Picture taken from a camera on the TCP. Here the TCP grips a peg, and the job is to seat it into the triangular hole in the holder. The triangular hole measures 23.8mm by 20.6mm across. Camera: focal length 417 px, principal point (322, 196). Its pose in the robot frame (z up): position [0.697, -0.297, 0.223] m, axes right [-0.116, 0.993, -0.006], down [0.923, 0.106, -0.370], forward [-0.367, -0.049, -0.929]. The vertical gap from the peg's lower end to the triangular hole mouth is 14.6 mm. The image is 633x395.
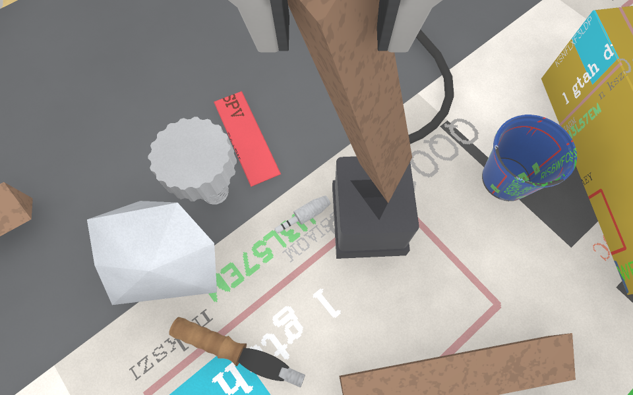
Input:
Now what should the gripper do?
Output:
Tilt the peg's rear end 14° right and 6° away from the camera, pivoting on its lower end. Turn it 3° counterclockwise, as seen from its rear end. Shift the peg 1.8 mm left and 3.4 mm toward the camera. Then slide it straight in.

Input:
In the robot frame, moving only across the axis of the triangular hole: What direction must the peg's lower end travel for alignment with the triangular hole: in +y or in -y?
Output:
-y

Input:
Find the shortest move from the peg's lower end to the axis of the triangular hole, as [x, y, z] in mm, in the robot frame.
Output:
[2.9, -2.5, 0.0]

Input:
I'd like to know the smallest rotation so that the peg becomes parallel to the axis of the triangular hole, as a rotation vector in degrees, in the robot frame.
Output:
[-15, -3, 0]

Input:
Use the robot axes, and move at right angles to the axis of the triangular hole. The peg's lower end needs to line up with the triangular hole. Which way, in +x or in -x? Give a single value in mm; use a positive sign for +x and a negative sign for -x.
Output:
2.9

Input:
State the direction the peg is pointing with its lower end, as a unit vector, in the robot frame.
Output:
[-0.05, 0.26, -0.97]

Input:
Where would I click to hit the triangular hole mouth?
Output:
(376, 192)

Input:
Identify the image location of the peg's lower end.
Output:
(386, 174)

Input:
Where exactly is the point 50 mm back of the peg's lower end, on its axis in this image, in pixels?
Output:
(367, 115)

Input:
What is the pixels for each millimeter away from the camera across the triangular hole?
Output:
2.0

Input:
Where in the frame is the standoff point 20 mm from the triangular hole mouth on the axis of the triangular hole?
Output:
(381, 174)

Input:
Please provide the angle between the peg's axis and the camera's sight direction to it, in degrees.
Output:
24°

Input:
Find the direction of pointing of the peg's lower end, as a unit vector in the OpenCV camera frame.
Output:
[0.27, 0.34, 0.90]

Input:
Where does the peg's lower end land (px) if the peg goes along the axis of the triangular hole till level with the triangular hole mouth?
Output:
(382, 187)

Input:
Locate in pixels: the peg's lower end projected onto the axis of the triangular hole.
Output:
(380, 179)
